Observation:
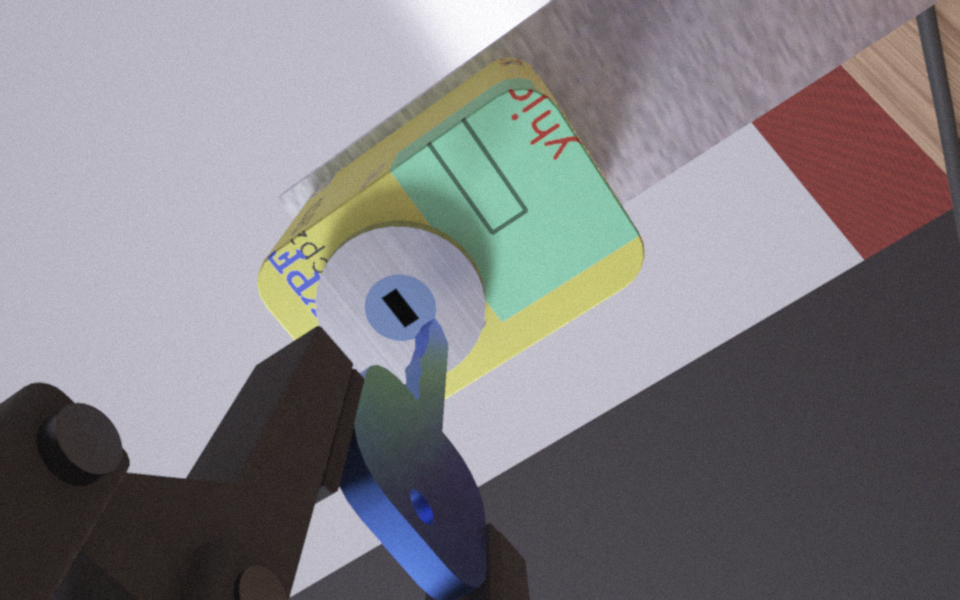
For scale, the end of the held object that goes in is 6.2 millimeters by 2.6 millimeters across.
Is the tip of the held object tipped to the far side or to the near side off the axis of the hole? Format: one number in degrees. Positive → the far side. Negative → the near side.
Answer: 0
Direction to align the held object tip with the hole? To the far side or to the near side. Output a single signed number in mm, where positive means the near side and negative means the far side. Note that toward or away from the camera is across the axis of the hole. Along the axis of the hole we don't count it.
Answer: -2
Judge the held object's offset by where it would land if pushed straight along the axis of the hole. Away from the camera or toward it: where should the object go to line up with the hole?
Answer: Away from it
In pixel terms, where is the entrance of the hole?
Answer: (400, 308)
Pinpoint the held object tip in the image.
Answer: (431, 326)
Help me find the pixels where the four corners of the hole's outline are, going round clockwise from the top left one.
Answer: (381, 297), (396, 287), (419, 318), (404, 328)
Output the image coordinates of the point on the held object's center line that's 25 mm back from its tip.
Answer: (422, 401)
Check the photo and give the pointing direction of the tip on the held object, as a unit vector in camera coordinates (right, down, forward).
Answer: [0.00, -0.36, 0.93]
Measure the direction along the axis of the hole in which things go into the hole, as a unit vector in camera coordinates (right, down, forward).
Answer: [0.00, -0.37, 0.93]
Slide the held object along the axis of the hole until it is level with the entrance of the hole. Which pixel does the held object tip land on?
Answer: (434, 304)
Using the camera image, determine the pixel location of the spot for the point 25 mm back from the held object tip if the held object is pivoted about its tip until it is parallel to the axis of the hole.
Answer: (422, 401)
